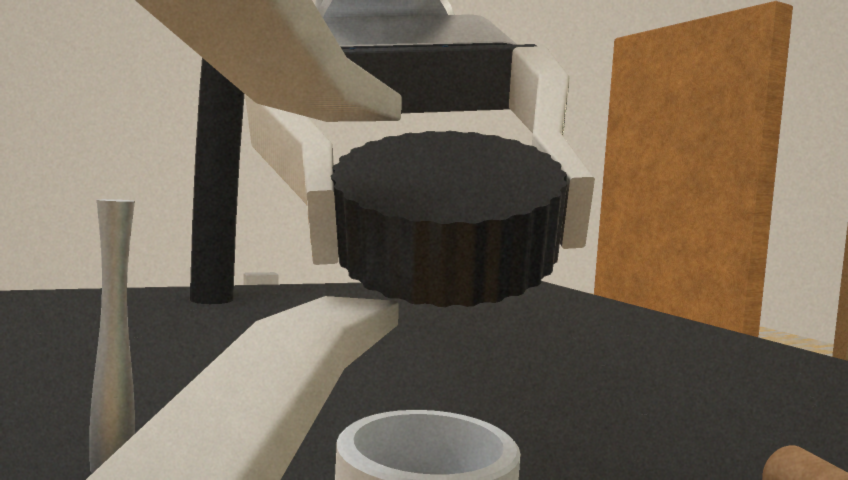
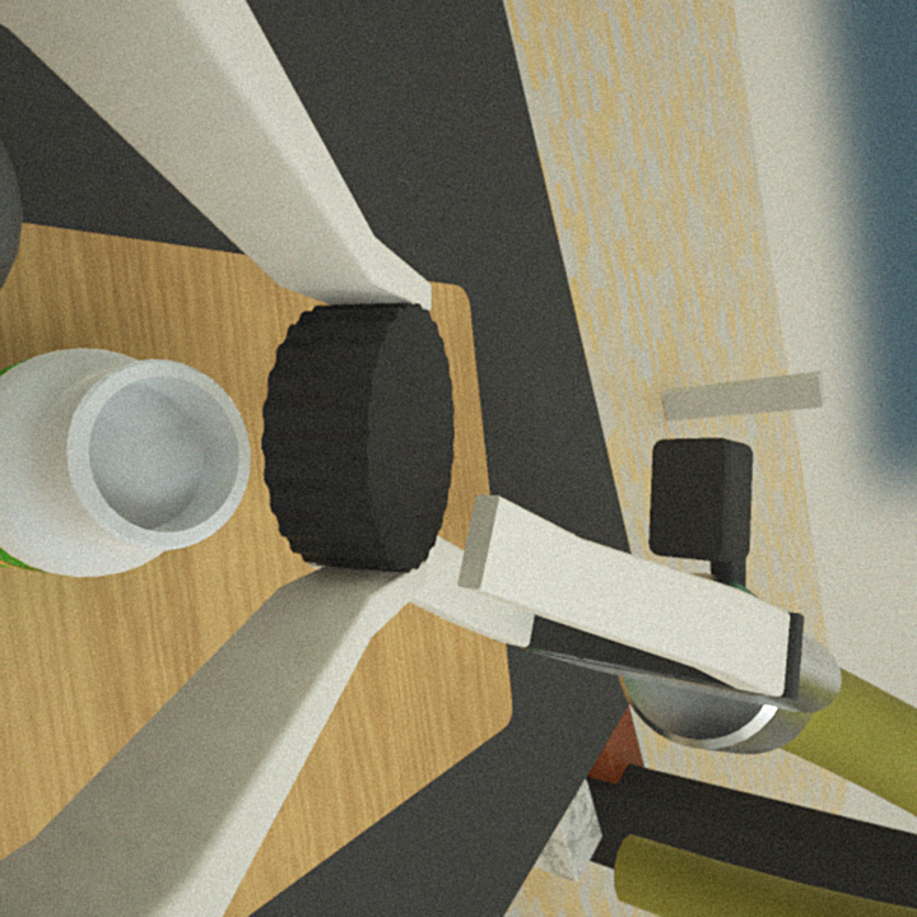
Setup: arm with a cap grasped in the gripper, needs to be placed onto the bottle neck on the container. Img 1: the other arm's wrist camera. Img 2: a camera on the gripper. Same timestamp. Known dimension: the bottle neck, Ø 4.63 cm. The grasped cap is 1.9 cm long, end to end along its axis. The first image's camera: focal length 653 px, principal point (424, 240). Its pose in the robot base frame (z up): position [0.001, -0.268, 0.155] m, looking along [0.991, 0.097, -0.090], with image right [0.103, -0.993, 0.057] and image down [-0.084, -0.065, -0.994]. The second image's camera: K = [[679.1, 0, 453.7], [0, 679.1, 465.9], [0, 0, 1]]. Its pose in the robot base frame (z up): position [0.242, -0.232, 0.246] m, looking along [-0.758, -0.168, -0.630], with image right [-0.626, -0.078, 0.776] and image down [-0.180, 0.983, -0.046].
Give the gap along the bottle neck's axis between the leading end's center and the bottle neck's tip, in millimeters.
50.8 mm

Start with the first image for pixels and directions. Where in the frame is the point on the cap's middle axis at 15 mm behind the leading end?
(448, 186)

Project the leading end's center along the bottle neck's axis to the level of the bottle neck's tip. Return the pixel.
(434, 451)

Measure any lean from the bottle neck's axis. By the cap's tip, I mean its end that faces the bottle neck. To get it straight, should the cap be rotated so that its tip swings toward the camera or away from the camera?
Toward the camera

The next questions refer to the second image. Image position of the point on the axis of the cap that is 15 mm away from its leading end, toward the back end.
(400, 438)

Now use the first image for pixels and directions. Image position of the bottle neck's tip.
(428, 440)

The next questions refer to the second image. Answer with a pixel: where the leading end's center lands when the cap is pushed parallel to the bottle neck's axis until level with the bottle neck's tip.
(196, 451)

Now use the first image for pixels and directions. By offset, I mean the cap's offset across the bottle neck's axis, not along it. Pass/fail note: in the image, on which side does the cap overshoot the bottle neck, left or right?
Right

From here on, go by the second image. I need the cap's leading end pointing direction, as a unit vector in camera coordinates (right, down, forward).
[-0.96, -0.04, 0.27]

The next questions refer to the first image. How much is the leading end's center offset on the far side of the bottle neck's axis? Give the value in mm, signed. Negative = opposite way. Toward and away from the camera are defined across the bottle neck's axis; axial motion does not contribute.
-6.6

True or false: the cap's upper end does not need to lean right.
false

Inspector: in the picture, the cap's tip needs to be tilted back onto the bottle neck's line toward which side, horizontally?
Left

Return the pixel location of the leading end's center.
(446, 244)

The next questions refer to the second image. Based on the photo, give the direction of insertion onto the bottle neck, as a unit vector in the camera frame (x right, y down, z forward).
[-0.78, 0.05, 0.63]

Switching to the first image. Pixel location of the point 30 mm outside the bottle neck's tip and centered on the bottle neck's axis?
(435, 324)

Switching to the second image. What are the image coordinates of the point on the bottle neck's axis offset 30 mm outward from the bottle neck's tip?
(242, 446)

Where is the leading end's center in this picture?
(330, 436)

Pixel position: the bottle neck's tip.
(170, 454)
